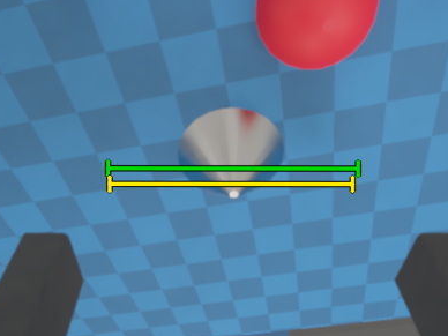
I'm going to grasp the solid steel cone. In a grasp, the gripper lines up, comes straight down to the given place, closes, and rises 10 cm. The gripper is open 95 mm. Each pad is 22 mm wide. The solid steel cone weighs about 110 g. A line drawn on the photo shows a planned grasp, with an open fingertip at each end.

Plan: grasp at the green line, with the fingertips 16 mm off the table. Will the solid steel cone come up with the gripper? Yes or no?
No
